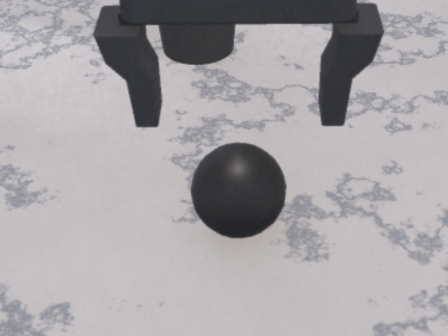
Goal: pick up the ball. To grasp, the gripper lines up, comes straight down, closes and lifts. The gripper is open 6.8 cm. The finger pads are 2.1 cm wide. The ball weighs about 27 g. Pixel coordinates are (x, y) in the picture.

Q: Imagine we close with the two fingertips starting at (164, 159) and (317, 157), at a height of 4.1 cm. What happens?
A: It slips out of the fingers as they lift.
